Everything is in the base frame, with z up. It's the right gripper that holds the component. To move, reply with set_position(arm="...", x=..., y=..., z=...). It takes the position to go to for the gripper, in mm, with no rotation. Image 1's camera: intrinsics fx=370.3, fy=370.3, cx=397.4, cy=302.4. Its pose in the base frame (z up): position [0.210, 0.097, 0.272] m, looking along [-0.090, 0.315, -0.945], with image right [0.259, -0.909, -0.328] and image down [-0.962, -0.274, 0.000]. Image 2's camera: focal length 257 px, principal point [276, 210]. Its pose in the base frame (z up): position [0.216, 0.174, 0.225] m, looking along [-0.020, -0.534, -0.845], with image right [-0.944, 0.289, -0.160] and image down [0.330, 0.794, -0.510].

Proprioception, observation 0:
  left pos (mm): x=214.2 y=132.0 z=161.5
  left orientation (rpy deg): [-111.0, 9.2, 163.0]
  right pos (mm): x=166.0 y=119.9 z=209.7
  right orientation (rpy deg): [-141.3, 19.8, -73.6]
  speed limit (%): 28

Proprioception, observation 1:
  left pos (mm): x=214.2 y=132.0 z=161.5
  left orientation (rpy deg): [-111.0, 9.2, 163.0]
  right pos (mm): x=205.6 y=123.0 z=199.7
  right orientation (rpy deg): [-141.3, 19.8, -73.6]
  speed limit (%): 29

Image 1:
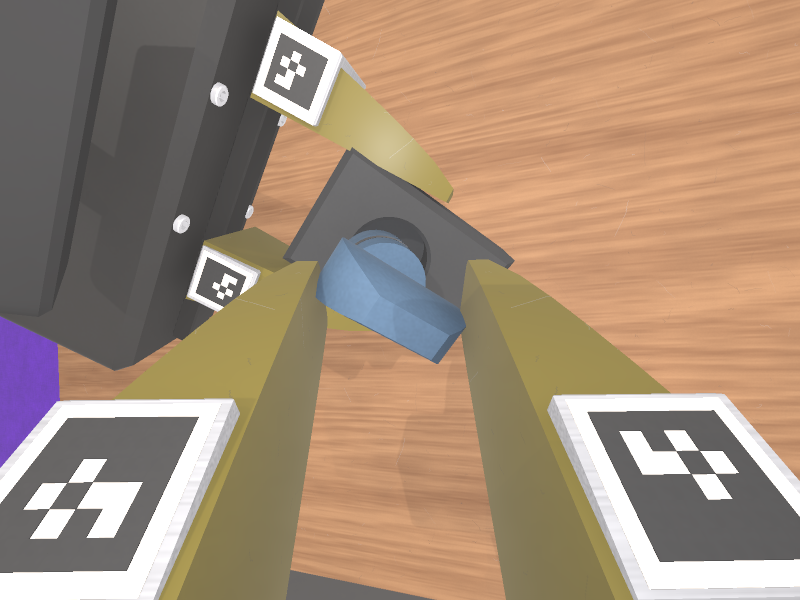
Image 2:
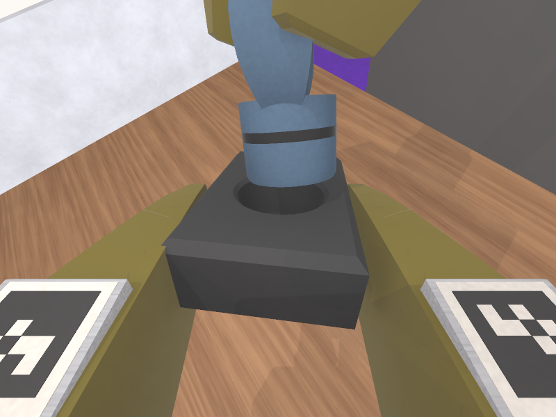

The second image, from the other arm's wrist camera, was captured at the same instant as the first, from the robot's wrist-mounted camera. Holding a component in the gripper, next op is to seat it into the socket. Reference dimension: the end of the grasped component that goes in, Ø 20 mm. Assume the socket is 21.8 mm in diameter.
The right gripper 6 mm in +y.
set_position(arm="right", x=205.6, y=129.0, z=199.7)
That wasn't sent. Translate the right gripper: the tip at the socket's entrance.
set_position(arm="right", x=208.5, y=121.6, z=193.8)
